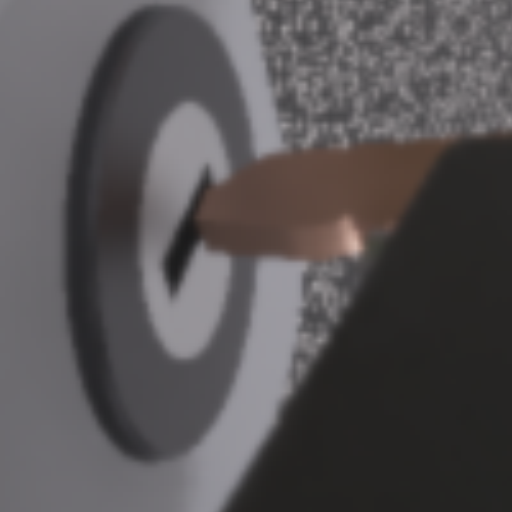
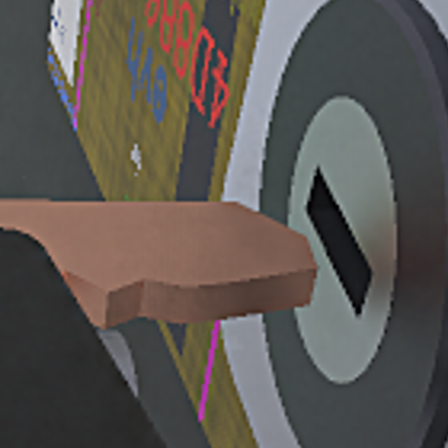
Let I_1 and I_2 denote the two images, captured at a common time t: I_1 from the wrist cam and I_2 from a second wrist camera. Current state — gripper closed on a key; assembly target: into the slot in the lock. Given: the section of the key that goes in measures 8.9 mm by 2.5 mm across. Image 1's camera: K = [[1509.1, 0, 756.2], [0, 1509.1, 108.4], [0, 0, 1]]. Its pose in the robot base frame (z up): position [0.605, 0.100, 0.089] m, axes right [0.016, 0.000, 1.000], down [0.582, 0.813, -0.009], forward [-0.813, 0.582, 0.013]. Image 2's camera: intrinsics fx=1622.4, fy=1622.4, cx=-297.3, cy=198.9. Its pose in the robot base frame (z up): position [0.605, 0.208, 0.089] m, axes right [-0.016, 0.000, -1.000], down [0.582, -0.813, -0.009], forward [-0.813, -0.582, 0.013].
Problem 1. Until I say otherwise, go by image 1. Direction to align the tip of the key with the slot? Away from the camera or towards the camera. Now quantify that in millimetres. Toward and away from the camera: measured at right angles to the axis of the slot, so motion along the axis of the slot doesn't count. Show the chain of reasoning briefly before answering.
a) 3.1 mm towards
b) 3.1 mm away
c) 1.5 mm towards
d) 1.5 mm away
Image 1: tip at [206, 221], slot at [189, 230]
Image 2: tip at [308, 270], slot at [338, 239]
Let g be the gap along the axis, d the offset away from image 1's camera, and s the offset downward in image 1
s ≈ -0.5 mm
In image 1 it looks 0.9 mm out along the axis: 0.94 g + 0.34 d = 0.9
In image 2 it looks 1.6 mm across the axis (down is positive): -0.97 d - 0.23 s = 1.6
Solving: g = 1.5 mm, d = -1.5 mm
Answer: d
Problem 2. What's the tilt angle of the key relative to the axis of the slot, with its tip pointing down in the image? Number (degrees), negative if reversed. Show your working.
Tip at [206, 221]
10 mm back along its center line: [380, 205]
If it were straight, that would be at [380, 219]
The difference has a component of 14.4 px up in the image
At about 17.37 px/mm, that's 14.4 / 17.37 = 0.8 mm
Its rear end leans asin(0.8 / 10) = 5° that way, so its tip points down in the image
Answer: 5
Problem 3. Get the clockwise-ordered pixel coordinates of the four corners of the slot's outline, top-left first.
[207, 160], [217, 199], [171, 305], [159, 264]
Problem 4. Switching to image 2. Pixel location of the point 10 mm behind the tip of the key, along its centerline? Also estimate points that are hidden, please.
[113, 269]
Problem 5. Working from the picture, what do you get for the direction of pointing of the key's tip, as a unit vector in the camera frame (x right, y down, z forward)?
[1.00, 0.00, -0.10]
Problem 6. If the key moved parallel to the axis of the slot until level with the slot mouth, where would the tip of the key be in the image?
[337, 271]
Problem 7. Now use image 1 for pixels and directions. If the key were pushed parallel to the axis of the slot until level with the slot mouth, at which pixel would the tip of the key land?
[180, 221]
